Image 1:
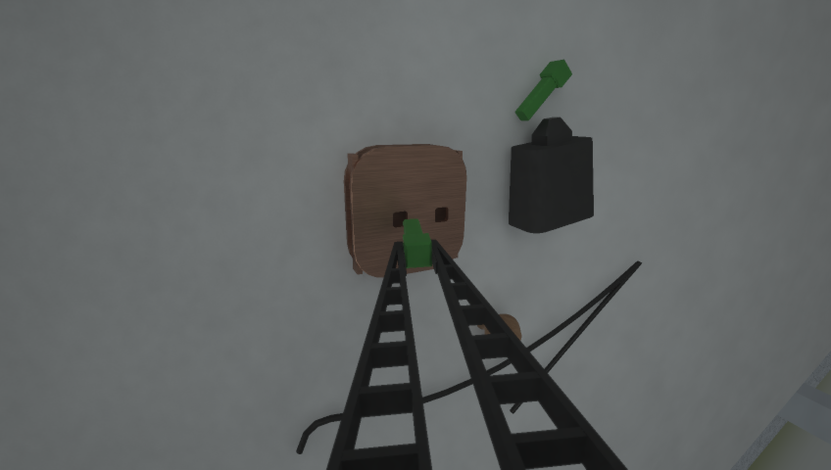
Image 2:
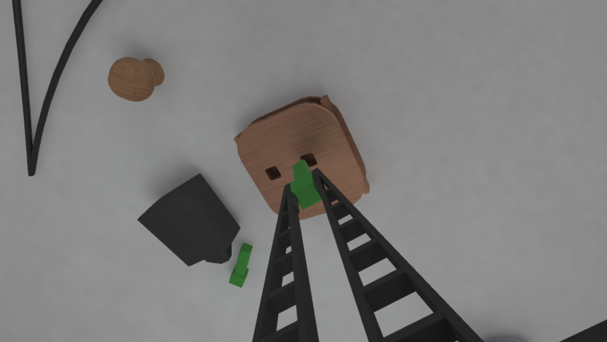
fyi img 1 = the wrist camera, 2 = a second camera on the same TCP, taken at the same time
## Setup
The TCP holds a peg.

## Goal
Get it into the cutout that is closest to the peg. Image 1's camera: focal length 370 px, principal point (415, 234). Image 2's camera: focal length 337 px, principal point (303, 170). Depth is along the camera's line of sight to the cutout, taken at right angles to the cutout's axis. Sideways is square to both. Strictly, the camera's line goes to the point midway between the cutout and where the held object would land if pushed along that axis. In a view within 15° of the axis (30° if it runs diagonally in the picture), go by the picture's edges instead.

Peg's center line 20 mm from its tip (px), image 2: (304, 180)
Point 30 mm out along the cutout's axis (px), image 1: (424, 235)
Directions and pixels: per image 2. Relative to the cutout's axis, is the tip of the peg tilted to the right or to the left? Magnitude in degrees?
12° left
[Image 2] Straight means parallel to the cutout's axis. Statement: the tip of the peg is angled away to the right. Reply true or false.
false
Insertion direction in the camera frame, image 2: [0.21, -0.48, 0.85]
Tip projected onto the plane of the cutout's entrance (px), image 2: (305, 159)
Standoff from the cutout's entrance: 10.6 mm
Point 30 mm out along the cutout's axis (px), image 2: (297, 186)
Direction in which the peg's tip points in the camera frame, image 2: [-0.08, -0.33, 0.94]
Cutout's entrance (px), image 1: (400, 219)
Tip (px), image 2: (301, 167)
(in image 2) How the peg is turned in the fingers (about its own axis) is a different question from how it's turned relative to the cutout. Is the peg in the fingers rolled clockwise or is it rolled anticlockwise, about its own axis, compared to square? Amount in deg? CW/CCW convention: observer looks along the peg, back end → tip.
0°
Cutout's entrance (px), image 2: (308, 160)
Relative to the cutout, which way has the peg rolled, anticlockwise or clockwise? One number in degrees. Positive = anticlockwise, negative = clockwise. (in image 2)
+3
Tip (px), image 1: (411, 226)
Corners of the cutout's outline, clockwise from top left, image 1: (392, 212), (407, 210), (407, 226), (392, 227)
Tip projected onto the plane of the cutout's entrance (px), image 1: (403, 221)
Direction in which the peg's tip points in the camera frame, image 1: [-0.08, -0.33, 0.94]
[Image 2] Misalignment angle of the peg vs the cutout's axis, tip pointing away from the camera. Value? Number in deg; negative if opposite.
+16
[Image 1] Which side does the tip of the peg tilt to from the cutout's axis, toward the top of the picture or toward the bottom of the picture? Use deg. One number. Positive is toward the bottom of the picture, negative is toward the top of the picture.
-1
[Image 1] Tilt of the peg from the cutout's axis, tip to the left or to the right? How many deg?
20° right
